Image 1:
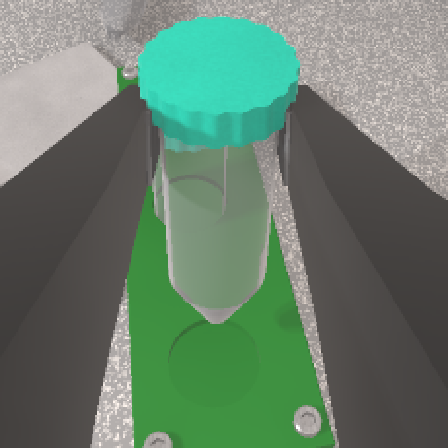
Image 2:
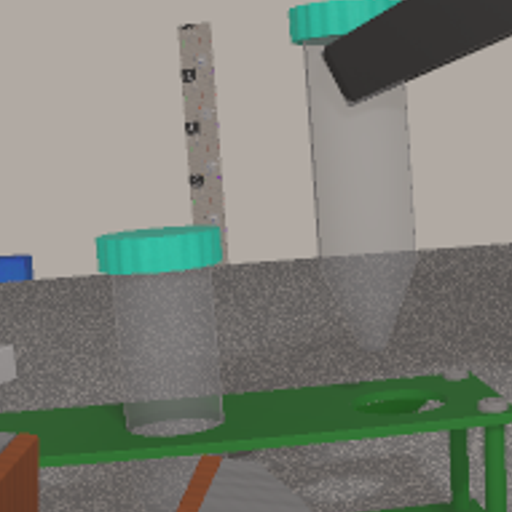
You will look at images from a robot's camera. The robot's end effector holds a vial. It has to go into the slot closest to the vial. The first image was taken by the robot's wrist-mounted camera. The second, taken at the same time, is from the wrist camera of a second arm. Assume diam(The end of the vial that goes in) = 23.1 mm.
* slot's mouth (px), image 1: (214, 360)
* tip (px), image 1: (216, 313)
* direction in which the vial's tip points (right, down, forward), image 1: [-0.03, 0.80, 0.60]
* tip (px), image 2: (373, 348)
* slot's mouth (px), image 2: (398, 401)
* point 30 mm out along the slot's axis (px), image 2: (391, 278)
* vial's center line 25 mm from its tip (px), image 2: (366, 245)
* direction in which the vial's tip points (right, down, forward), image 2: [0.07, 0.99, 0.14]
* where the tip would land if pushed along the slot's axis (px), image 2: (376, 402)
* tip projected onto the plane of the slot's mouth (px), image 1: (216, 340)

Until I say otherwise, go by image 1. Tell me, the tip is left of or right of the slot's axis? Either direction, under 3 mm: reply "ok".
ok

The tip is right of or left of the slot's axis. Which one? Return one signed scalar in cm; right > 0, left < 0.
0.05

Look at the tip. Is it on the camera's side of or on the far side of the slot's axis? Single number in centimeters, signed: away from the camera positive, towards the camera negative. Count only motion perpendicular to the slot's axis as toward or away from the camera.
0.53

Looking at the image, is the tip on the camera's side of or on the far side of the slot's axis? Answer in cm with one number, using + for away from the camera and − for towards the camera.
0.53

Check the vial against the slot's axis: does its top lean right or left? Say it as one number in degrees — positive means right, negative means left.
0.0
